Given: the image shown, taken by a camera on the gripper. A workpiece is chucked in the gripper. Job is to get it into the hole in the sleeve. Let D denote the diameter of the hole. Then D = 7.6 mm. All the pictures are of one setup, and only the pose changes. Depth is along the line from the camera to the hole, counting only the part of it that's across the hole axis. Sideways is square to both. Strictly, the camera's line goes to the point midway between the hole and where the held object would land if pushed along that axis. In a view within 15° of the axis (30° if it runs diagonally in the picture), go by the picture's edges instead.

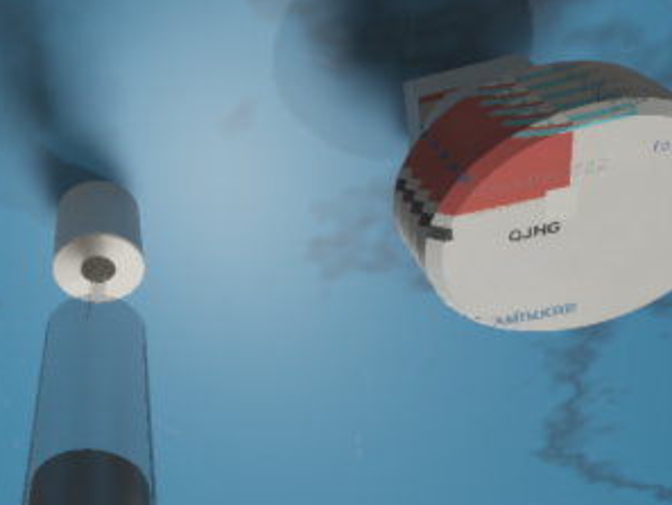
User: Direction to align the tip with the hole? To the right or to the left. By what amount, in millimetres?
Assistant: 0.0 mm
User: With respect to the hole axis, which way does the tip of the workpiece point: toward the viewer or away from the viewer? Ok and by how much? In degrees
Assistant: away, 6°
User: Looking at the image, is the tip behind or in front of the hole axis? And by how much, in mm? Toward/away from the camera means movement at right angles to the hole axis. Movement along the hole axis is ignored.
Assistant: behind, 1.5 mm
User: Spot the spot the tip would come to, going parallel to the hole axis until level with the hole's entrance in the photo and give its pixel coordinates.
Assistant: (97,274)

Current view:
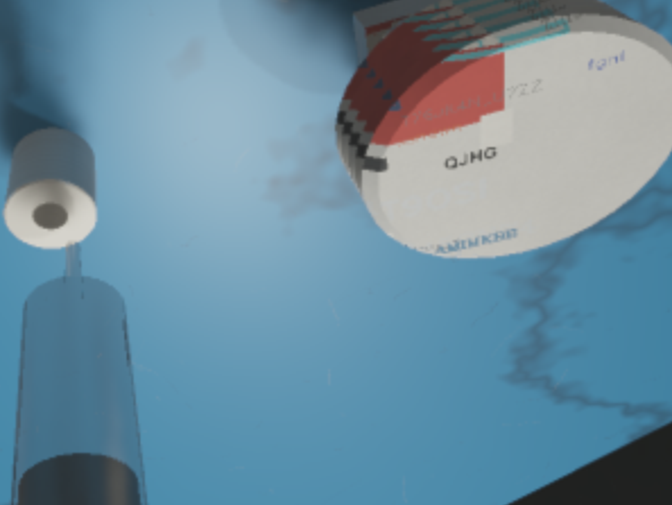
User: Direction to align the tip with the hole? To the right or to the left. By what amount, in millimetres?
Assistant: left, 5.0 mm
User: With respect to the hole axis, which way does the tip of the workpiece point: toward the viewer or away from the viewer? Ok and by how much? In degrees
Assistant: away, 2°
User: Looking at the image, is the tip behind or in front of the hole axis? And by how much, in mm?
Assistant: behind, 2.9 mm
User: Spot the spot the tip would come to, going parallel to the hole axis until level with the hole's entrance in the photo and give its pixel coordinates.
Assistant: (73,227)

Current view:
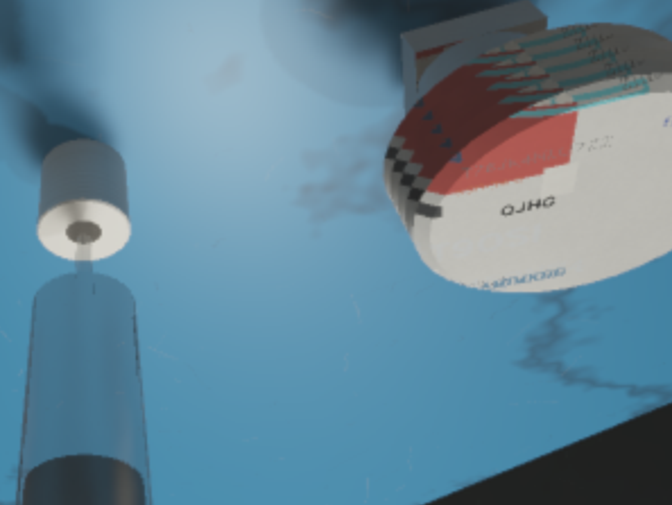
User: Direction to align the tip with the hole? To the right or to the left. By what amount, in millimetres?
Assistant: left, 0.1 mm
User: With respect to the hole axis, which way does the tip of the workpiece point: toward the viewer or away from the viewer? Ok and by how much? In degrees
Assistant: away, 5°
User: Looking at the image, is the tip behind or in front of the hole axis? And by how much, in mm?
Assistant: in front, 1.2 mm
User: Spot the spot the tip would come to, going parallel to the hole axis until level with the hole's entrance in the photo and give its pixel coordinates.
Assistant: (84,228)

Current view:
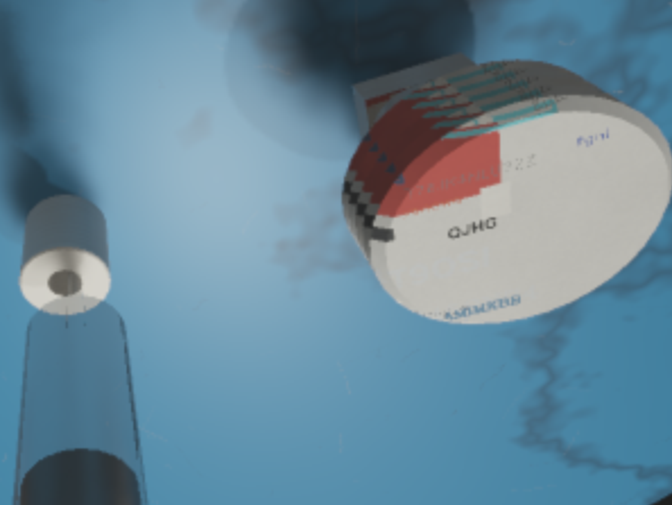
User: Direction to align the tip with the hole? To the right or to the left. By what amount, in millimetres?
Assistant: left, 2.2 mm
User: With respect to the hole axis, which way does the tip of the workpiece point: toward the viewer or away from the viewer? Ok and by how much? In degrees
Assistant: away, 6°
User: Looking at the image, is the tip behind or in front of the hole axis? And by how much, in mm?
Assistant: in front, 2.1 mm
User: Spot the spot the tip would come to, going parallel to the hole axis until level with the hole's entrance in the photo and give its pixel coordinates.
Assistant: (75,275)

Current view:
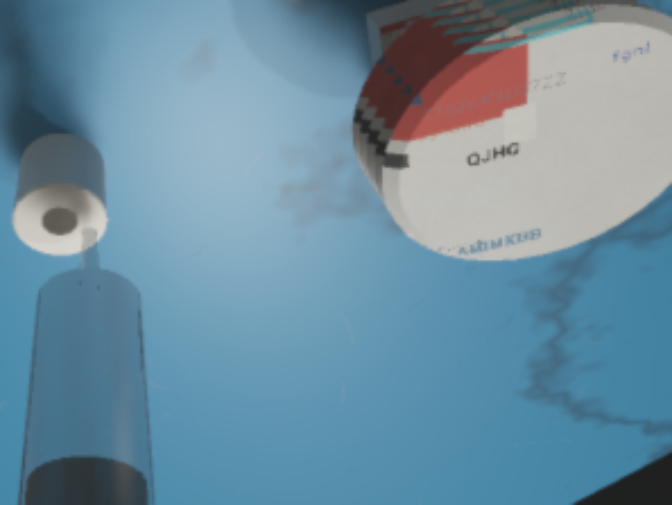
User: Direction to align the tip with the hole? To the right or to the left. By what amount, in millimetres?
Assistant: left, 6.2 mm
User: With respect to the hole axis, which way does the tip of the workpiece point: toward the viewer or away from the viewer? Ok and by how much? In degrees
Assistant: toward, 4°
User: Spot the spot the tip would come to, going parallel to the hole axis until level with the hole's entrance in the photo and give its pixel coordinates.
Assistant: (89,221)

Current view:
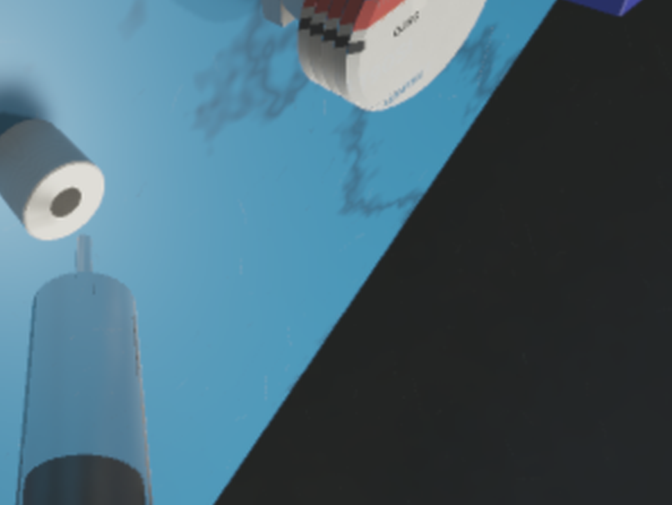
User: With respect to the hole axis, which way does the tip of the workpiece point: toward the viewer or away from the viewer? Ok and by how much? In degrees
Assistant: away, 16°
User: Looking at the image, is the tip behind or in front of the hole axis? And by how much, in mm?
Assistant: behind, 4.4 mm
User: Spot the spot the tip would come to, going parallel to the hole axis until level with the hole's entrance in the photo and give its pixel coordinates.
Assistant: (67,219)

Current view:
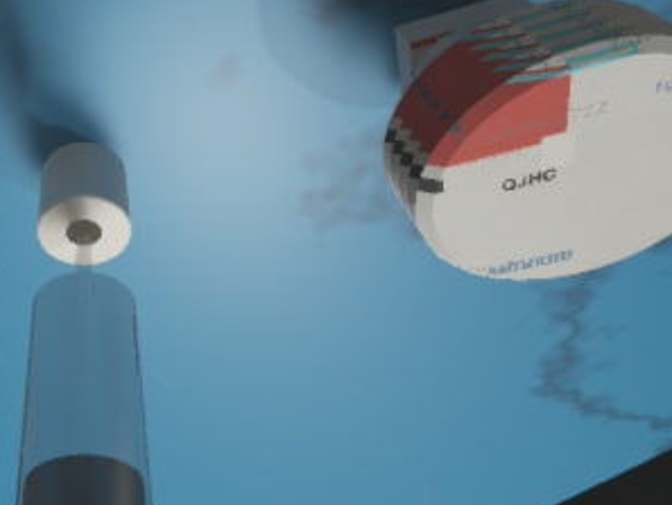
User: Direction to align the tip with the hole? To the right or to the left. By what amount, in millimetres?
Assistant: 0.0 mm
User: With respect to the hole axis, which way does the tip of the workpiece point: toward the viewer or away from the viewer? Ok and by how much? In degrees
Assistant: 0°
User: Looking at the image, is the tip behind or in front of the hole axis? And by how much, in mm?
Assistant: 0.0 mm
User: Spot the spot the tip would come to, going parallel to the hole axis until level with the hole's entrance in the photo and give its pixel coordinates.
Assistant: (84,232)

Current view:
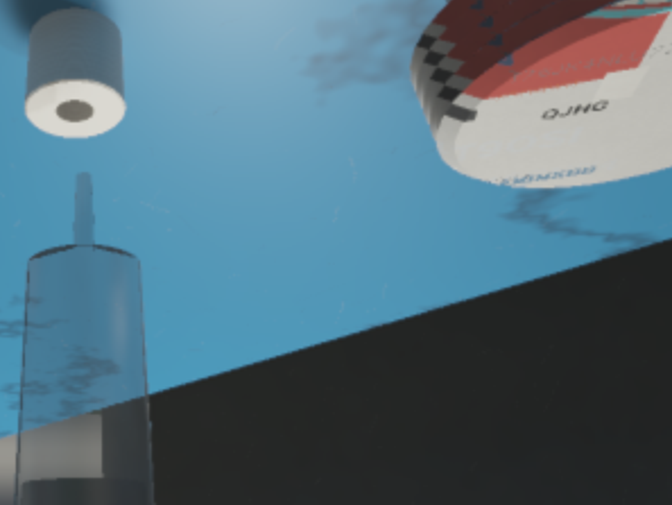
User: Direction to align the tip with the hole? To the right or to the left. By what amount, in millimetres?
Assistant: left, 1.8 mm
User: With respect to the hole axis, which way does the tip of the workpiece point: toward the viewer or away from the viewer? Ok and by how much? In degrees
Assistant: 0°
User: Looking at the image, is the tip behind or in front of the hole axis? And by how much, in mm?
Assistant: in front, 0.2 mm
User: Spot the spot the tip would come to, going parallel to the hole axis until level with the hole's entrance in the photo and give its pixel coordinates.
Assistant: (83,110)
